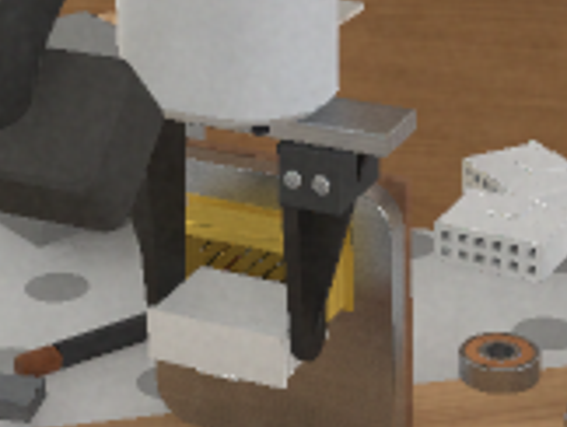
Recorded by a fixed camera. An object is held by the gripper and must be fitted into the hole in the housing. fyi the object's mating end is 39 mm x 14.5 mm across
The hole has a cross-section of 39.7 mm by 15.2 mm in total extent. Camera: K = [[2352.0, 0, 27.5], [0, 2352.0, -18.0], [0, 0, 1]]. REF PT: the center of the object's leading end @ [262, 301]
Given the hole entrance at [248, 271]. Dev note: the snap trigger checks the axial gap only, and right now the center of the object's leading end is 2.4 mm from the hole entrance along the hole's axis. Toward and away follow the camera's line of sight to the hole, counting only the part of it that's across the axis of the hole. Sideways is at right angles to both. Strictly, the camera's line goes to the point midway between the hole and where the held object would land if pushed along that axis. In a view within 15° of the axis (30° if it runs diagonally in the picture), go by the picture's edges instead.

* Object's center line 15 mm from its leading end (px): [238, 325]
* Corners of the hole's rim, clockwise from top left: [183, 233], [312, 259], [313, 309], [185, 281]
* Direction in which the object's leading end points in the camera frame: [0.52, -0.31, 0.80]
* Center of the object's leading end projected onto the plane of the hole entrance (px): [266, 298]

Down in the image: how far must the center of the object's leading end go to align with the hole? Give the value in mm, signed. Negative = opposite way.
-8.9

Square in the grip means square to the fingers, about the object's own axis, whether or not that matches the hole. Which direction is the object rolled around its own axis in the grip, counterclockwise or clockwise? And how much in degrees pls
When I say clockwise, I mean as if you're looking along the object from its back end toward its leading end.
0 deg
